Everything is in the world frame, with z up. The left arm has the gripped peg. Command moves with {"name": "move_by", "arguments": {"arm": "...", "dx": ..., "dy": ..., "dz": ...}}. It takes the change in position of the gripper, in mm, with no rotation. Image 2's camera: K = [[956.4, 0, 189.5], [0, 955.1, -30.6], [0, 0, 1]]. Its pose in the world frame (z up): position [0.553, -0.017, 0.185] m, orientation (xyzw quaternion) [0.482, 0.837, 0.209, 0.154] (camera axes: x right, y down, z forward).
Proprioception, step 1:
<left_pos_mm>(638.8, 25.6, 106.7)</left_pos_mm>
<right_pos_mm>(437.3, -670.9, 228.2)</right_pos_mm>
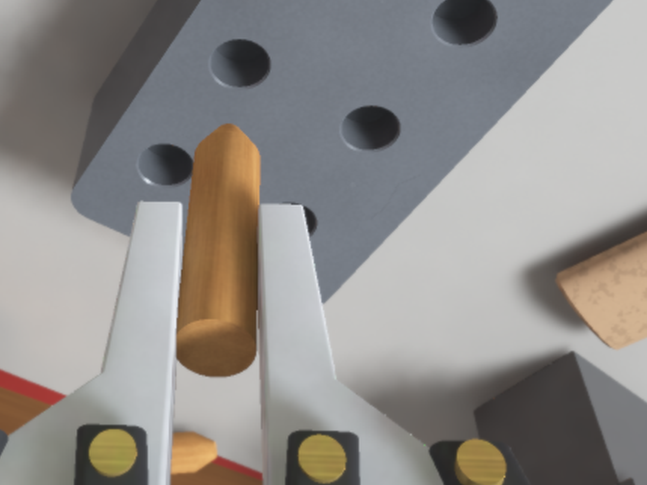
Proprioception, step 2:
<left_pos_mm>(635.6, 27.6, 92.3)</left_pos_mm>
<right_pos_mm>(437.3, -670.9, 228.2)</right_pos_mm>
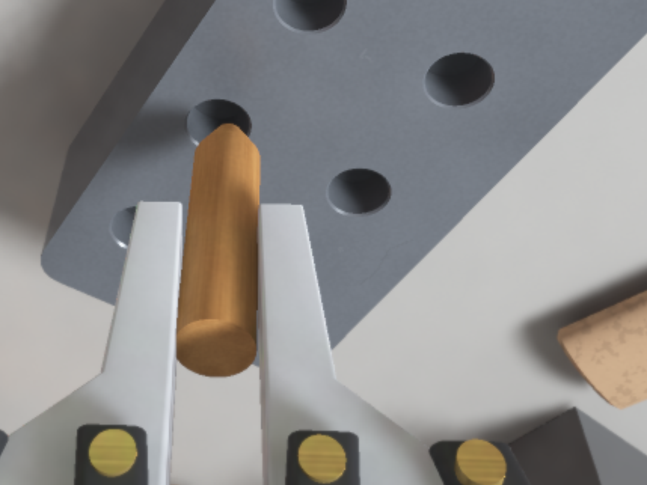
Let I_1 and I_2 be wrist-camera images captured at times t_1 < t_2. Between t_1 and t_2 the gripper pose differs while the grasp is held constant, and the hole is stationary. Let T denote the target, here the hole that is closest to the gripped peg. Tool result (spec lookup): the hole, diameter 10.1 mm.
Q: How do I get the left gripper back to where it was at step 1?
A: {"name": "move_by", "arguments": {"arm": "left", "dx": 3.2, "dy": -2.0, "dz": 14.4}}
